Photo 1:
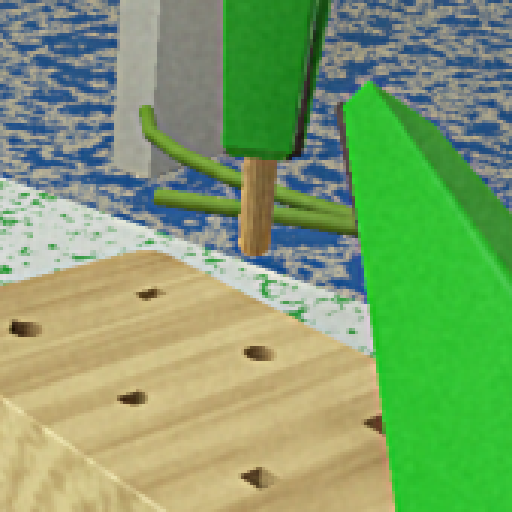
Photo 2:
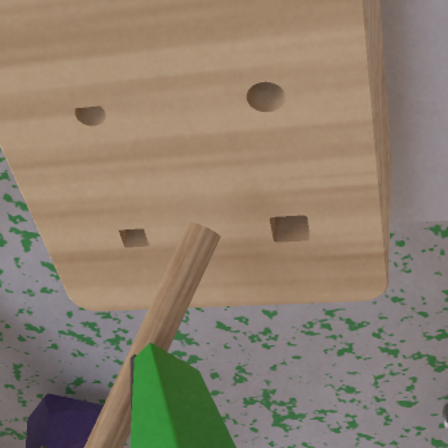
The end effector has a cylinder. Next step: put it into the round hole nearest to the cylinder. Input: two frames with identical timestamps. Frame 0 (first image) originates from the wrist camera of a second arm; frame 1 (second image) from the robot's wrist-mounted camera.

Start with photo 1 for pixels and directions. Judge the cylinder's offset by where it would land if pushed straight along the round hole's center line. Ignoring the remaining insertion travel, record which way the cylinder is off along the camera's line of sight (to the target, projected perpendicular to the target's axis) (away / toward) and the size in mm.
Toward, 7 mm
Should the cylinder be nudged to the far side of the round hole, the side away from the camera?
Yes
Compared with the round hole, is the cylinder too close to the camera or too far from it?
Too close
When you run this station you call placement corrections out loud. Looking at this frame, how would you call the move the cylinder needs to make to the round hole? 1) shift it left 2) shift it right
2
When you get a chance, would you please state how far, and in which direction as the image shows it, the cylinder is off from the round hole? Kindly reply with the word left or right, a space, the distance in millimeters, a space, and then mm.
left 3 mm
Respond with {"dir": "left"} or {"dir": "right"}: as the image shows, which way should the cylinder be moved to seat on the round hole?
{"dir": "right"}
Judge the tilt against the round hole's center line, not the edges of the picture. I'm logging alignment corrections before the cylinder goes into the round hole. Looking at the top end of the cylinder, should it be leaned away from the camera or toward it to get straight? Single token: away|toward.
away
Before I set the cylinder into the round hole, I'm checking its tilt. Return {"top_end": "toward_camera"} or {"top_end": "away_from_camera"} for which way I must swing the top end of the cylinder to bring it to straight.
{"top_end": "away_from_camera"}
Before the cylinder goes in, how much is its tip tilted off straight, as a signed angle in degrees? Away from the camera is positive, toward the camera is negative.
+34°
